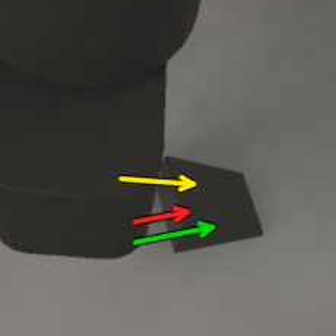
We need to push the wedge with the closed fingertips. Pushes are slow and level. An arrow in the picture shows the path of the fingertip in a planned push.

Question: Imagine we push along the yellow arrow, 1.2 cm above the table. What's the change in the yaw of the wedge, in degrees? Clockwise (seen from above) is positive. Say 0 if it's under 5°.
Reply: 24
